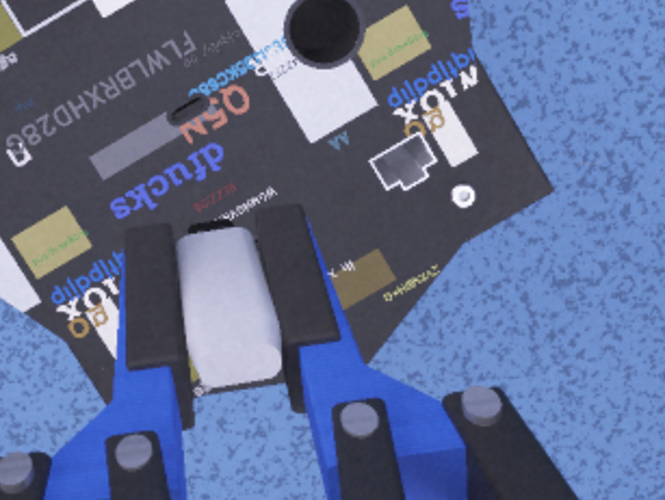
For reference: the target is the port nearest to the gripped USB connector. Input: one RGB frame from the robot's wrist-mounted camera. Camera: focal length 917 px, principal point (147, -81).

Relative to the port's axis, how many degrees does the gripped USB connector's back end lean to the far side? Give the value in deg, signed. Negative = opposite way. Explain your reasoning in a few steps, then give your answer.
Leading end at (210, 227)
30 mm back along its center line: (230, 322)
If it were straight, that would be at (226, 313)
The difference has a component of 9.6 px to the far side
At about 6.47 px/mm, that's 9.6 / 6.47 = 1.5 mm
Its back end leans asin(1.5 / 30) = 3° that way, so its leading end points to the near side
=> +3

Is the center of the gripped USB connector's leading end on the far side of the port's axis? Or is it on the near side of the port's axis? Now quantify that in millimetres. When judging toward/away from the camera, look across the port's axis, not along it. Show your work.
Leading end at (210, 227), port at (188, 109)
Gap along the axis ≈ 41.1 mm
Pushed straight in, it lands at (196, 149)
Its miss has a component of 40.8 px to the far side
Scale that way ≈ 4.34 px/mm
Offset = 40.8 / 4.34 = 9.4 mm
=> 9.4 mm to the far side

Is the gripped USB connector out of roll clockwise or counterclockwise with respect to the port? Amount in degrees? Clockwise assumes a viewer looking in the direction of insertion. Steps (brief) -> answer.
Across its leading end, its midline runs from (188, 230) to (232, 223)
Matched to the port, that would run from (191, 238) to (230, 215)
So it's rolled about 22° clockwise
=> 22° clockwise

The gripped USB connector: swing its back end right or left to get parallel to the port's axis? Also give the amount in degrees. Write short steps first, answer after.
Leading end at (210, 227)
30 mm back along its center line: (230, 322)
If it were straight, that would be at (226, 313)
The difference has a component of 2.9 px right
At about 6.77 px/mm, that's 2.9 / 6.77 = 0.4 mm
Its back end leans asin(0.4 / 30) = 1° that way, so its leading end points left
=> 1° left

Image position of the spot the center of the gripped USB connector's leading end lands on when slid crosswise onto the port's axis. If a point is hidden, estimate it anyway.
(200, 177)
